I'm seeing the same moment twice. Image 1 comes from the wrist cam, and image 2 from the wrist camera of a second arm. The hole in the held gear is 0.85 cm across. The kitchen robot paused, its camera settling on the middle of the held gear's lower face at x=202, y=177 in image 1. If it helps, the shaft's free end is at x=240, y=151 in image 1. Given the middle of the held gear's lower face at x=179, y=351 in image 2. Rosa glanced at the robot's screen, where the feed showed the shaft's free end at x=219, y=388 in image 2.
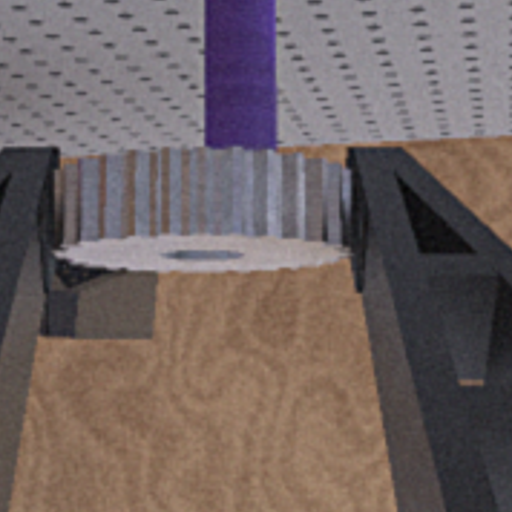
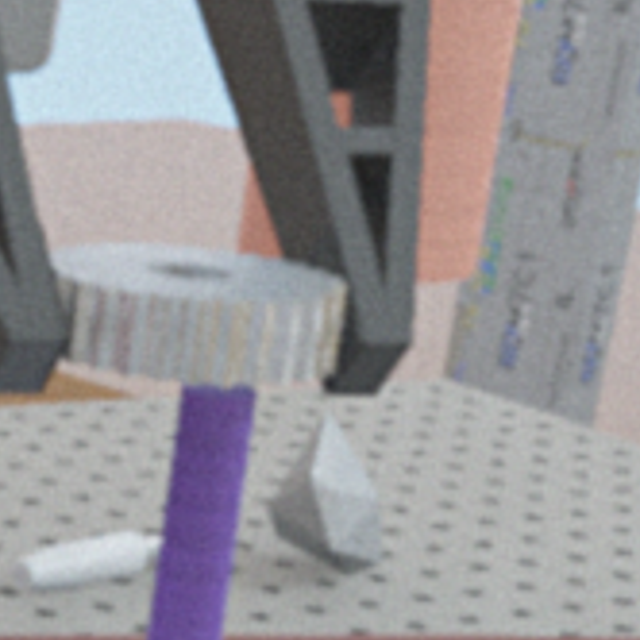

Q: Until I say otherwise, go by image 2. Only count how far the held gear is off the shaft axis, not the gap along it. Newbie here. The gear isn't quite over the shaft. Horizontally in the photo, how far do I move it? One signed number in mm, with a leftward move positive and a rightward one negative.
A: -4.5 mm
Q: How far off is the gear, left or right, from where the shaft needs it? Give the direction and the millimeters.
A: 4.5 mm left
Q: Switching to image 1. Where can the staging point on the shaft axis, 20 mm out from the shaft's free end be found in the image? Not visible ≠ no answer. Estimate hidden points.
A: x=241, y=344
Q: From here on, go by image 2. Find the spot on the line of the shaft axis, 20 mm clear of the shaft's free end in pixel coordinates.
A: x=248, y=184
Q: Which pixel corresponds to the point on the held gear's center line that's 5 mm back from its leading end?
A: x=185, y=301
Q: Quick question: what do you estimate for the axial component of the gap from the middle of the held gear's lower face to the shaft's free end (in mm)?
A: 3.2 mm
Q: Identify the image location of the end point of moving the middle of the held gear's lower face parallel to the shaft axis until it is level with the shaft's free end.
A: x=174, y=382
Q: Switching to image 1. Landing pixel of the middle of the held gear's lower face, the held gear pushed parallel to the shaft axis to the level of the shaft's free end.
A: x=202, y=146
